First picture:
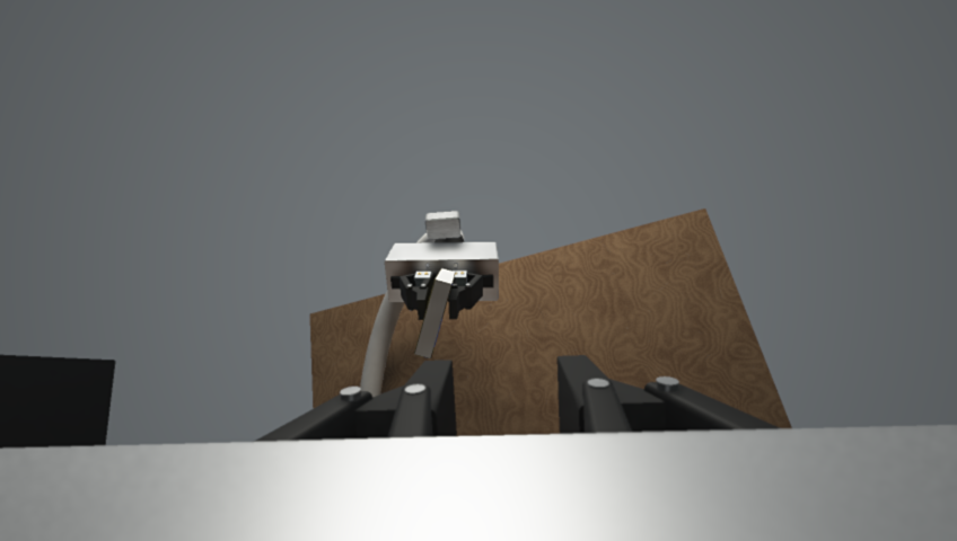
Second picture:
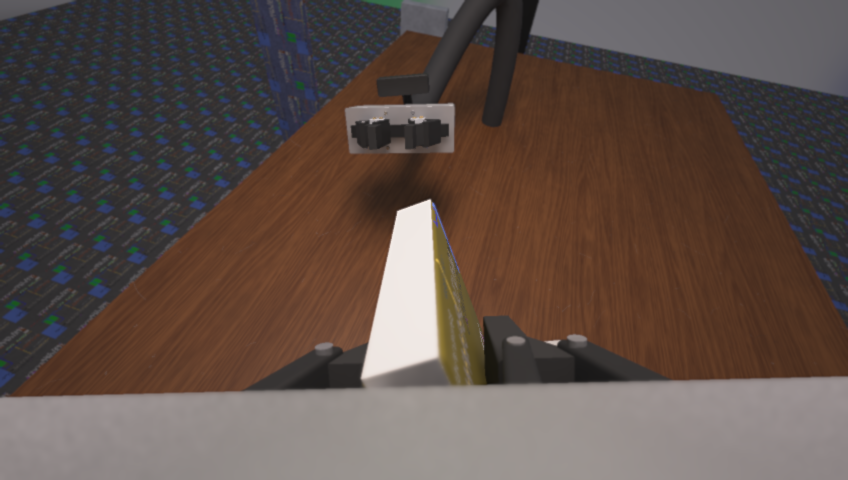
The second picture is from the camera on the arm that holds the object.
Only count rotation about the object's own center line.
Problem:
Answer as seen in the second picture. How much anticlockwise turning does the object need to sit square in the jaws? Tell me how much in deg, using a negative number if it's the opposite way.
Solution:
-17
